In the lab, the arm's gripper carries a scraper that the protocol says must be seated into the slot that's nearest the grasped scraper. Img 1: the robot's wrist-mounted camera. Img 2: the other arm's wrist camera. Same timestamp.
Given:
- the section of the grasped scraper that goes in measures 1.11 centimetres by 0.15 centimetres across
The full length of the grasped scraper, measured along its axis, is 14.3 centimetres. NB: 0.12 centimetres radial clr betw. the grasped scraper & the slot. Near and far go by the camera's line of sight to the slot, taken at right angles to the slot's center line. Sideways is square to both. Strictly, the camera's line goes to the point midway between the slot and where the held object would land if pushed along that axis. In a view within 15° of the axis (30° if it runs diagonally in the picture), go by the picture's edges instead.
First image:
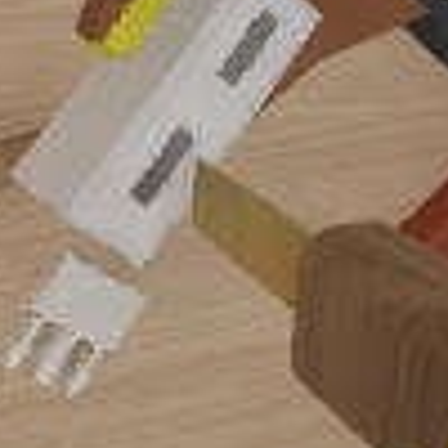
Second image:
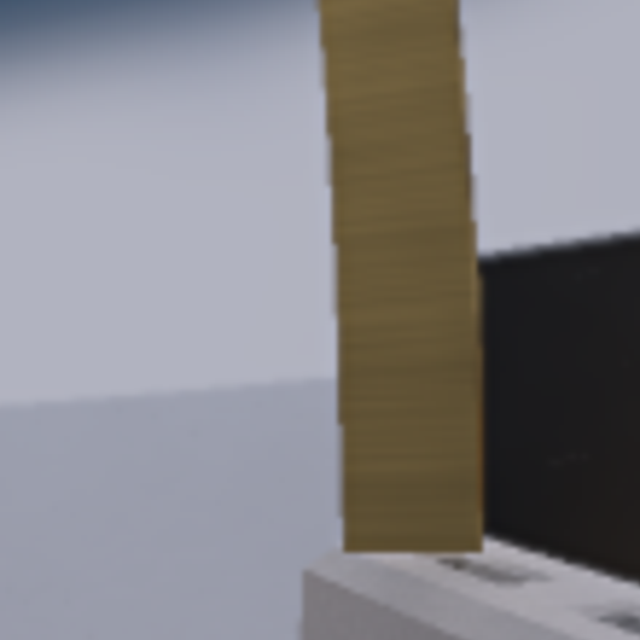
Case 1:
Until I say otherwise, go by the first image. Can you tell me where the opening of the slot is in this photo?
[165, 167]
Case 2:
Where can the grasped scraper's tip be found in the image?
[195, 190]
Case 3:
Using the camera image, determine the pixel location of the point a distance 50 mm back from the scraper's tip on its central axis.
[328, 291]
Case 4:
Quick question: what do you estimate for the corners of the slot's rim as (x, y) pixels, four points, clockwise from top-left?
[181, 125], [198, 139], [148, 208], [130, 194]
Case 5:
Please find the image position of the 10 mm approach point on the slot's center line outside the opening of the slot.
[190, 177]
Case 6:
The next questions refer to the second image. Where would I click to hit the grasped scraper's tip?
[411, 552]
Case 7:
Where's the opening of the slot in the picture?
[482, 565]
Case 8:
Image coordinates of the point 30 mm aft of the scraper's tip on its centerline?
[398, 143]
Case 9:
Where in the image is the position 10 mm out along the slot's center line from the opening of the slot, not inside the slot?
[488, 431]
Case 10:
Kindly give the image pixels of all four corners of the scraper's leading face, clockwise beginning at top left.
[342, 553], [347, 552], [482, 551], [479, 552]
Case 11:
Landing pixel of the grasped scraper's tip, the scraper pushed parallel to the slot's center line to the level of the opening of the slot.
[411, 572]
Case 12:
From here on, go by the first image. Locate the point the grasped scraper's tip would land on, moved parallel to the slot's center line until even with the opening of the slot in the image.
[192, 188]
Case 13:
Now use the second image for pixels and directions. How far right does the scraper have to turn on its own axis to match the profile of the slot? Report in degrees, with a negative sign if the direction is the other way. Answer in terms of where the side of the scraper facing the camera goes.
-40
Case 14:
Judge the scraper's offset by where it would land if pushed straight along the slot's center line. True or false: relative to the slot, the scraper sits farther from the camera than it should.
False
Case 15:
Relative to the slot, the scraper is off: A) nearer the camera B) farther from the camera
A
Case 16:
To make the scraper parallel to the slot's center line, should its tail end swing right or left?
right
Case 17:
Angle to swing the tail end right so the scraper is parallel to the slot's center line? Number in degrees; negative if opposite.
3
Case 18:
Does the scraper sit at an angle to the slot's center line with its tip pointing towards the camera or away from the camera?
towards
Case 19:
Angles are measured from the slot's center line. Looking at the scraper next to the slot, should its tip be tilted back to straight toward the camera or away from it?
Its tip should be tilted back away from the camera.
